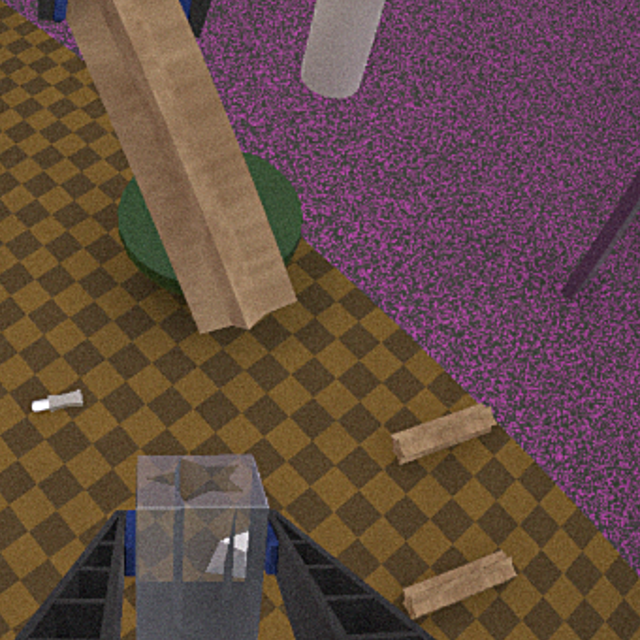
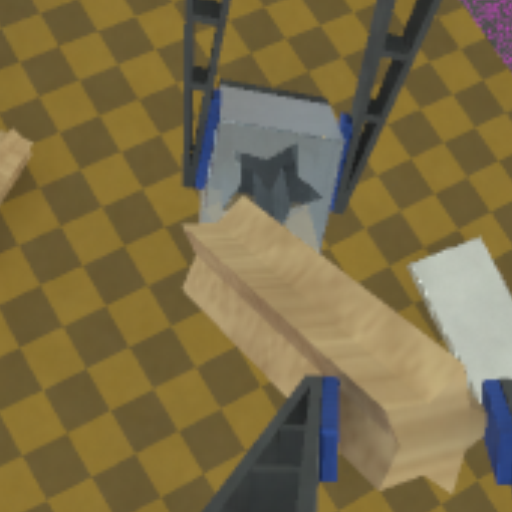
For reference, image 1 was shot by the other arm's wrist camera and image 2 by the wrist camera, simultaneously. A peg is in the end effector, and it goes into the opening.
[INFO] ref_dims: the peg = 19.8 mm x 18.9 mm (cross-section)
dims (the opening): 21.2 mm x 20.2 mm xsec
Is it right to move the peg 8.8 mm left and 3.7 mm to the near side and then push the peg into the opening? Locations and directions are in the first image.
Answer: Not yet. Tilt the peg's back end 22° right and 4° to the far side, pivoting on its tip. Roll it 10° clockwise, as seen from its back end. Then make that move, and guide it straight in.
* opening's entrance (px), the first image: (198, 478)
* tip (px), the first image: (248, 312)
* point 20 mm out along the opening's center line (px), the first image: (201, 387)
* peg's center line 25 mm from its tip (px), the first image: (201, 193)
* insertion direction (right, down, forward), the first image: [0.00, 0.93, 0.36]
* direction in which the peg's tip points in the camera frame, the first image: [0.38, 0.85, 0.36]
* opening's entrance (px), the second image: (270, 188)
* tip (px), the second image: (226, 250)
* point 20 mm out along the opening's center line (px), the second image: (275, 218)
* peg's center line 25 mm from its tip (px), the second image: (286, 304)
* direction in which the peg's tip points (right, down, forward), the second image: [-0.44, -0.32, 0.84]
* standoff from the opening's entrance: 34.5 mm
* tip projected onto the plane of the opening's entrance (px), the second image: (224, 193)
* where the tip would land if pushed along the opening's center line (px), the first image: (241, 472)
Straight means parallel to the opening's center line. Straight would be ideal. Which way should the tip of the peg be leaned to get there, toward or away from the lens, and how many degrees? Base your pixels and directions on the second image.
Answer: Away from the lens, 4°
